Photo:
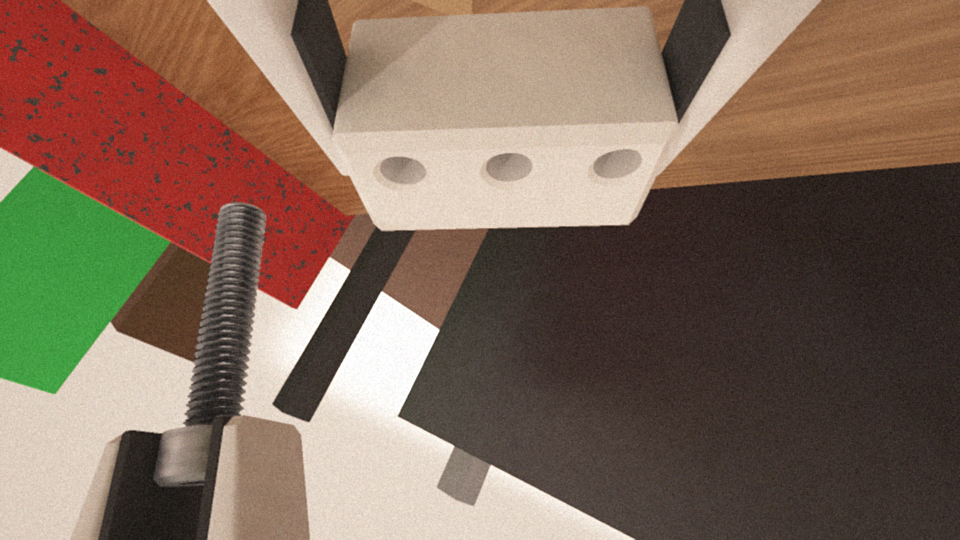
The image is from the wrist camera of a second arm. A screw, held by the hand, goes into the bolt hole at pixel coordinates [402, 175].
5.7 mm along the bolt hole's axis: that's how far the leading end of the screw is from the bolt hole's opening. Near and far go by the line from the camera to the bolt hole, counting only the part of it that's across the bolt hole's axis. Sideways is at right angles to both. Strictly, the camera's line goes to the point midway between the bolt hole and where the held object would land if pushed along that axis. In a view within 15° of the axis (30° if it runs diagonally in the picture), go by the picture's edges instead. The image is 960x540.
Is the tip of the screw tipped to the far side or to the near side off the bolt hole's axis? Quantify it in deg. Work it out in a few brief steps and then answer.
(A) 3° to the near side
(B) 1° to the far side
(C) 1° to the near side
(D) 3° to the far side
If it were straight, the screw would be seen about 61° from end-on
It's seen about 58° from end-on
Its tail end leans 61 - 58 = 3° to the near side, so its tip points to the far side
Answer: D
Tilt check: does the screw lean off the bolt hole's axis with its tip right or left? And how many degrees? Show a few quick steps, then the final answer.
Tip at (243, 213)
30 mm back along its center line: (220, 373)
If it were straight, that would be at (200, 374)
The difference has a component of 20.9 px right
At about 7.17 px/mm, that's 20.9 / 7.17 = 2.9 mm
Its tail end leans asin(2.9 / 30) = 6° that way, so its tip points left
Answer: left, 6°
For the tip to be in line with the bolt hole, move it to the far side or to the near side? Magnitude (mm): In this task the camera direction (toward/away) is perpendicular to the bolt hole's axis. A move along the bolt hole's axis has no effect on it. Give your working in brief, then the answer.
Tip at (243, 213), bolt hole at (402, 175)
Gap along the axis ≈ 5.7 mm
Pushed straight in, it lands at (250, 188)
Its miss has a component of 46.3 px to the far side
Scale that way ≈ 3.02 px/mm
Offset = 46.3 / 3.02 = 15.3 mm
Answer: near side, 15.3 mm
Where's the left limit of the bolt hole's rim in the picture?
(379, 169)
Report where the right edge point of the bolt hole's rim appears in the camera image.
(425, 180)
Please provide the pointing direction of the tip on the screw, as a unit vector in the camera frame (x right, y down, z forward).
[-0.11, -0.89, 0.44]
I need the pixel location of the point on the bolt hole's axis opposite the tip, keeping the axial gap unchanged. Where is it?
(400, 201)
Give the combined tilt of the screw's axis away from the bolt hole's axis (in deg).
6°
